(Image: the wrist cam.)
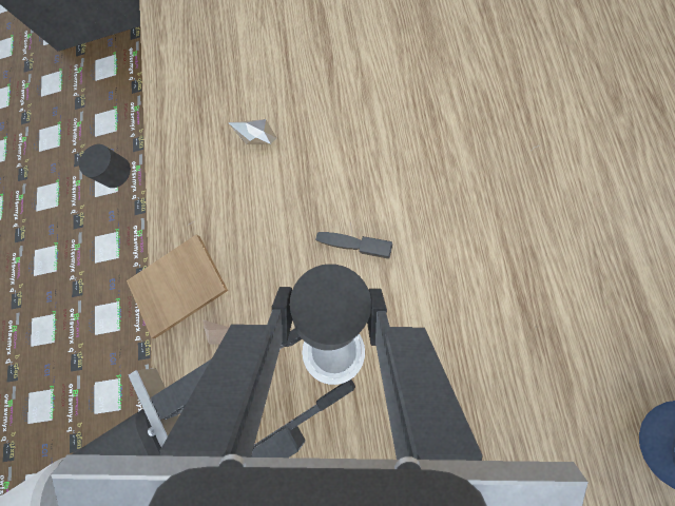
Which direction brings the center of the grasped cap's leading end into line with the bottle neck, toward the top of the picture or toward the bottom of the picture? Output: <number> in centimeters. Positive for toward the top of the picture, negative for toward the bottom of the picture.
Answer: -1.53
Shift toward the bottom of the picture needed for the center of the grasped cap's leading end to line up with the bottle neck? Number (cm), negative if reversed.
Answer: 1.53
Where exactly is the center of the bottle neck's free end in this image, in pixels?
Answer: [334, 349]
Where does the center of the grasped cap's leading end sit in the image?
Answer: [328, 314]
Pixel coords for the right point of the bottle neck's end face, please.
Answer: [360, 349]
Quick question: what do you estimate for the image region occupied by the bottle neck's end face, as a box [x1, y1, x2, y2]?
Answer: [308, 323, 360, 377]
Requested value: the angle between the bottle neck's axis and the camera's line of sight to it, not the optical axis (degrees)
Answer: 4.1
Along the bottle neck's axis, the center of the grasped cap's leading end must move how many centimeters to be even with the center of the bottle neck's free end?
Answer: Can't tell exactly when looking along the axis: roughly 0.20 to 2.40 cm. A side view would settle it.
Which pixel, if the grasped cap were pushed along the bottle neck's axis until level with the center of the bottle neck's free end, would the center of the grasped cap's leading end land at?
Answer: [327, 320]
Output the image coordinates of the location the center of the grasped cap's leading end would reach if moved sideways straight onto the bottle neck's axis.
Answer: [335, 346]
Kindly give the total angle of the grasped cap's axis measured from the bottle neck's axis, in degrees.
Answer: 1.9
